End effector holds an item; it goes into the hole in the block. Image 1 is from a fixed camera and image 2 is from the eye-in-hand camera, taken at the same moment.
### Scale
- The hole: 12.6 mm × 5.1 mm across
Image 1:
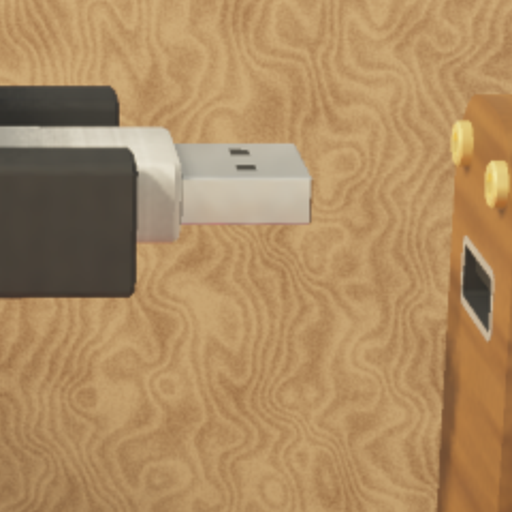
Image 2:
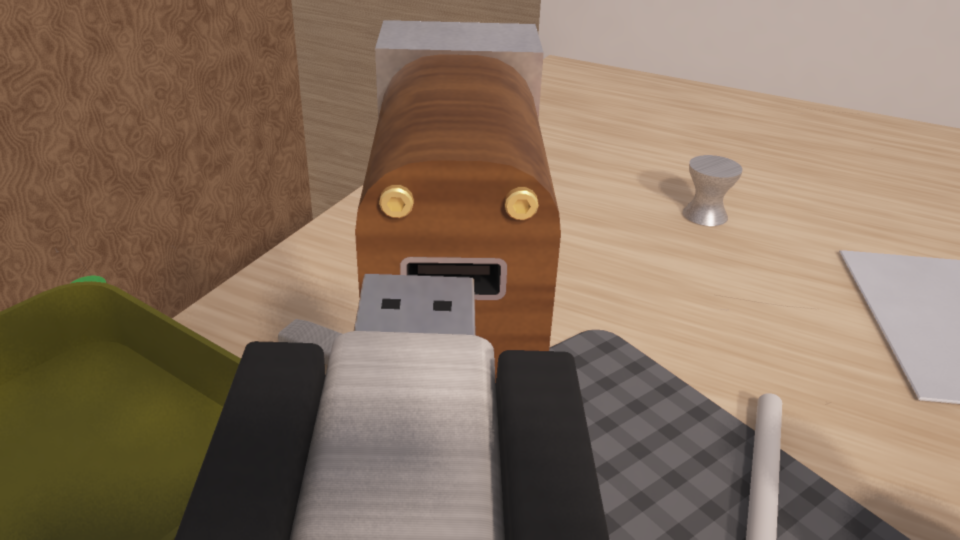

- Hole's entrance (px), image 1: (477, 287)
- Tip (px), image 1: (303, 183)
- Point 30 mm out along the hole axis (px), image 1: (152, 289)
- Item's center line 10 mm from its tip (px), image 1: (195, 183)
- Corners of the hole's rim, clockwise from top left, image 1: (465, 242), (492, 279), (489, 334), (462, 294)
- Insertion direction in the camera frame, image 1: [0.99, -0.01, 0.11]
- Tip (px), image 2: (418, 291)
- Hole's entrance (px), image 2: (453, 278)
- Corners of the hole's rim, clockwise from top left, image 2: (406, 262), (501, 263), (499, 295), (407, 293)
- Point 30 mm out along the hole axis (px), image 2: (451, 441)
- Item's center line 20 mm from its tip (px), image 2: (409, 418)
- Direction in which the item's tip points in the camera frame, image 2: [-0.02, -0.54, 0.84]
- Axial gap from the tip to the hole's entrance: 16 mm
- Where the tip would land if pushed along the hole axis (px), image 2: (424, 220)
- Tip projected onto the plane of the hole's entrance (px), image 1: (474, 183)
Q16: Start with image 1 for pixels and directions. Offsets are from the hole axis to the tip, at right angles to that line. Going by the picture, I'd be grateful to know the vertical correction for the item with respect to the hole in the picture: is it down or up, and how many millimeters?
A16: Down, 10 mm
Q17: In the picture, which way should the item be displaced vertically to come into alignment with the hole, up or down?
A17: Down
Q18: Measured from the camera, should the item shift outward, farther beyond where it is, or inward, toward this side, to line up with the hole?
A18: Inward
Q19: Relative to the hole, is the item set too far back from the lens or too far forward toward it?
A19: Too far back from the lens, 1 mm.
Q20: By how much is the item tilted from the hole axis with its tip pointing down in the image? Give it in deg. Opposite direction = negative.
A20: 0
